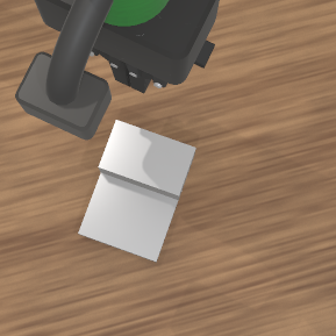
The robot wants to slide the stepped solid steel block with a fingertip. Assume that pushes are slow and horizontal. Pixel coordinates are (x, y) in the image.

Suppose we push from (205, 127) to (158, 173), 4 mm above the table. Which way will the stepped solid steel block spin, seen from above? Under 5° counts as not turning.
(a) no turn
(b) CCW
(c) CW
c
